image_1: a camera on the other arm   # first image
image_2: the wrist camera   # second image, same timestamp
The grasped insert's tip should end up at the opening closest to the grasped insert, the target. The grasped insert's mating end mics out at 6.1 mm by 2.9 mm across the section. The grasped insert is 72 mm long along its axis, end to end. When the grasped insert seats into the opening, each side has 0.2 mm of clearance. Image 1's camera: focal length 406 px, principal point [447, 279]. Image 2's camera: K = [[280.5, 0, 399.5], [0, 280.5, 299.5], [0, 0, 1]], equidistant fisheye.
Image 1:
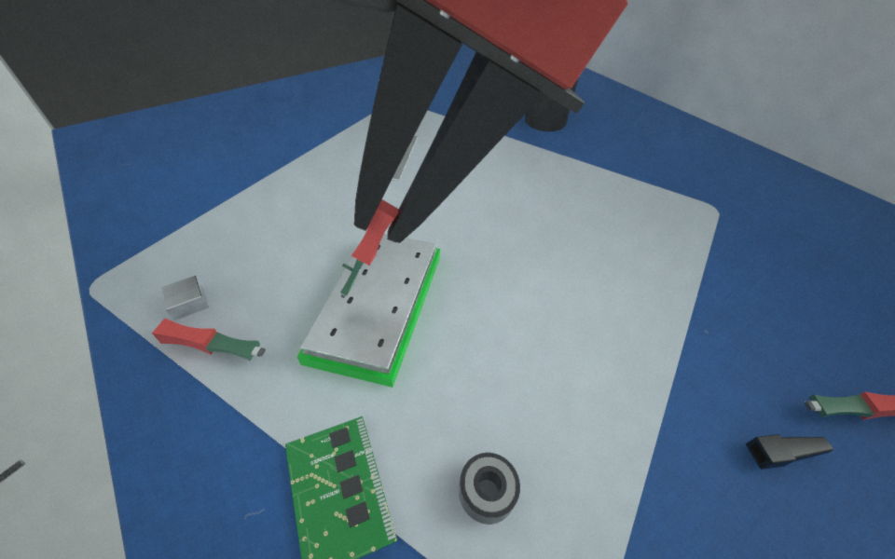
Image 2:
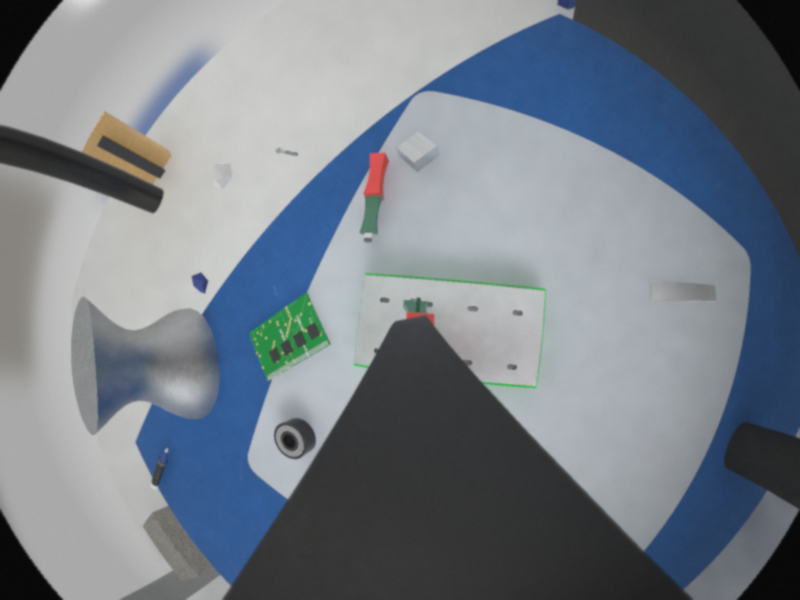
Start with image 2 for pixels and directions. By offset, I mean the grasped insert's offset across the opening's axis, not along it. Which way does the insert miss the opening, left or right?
left
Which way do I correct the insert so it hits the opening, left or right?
right
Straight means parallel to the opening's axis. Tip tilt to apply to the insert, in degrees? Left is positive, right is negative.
-12°
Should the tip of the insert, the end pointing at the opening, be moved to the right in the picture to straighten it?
Yes
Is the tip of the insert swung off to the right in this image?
No.
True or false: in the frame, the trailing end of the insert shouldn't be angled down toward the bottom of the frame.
True
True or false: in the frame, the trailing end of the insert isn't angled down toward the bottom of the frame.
False
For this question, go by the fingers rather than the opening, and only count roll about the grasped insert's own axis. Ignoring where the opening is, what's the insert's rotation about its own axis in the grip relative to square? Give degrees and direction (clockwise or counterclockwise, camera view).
15° clockwise
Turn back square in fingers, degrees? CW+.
-15°
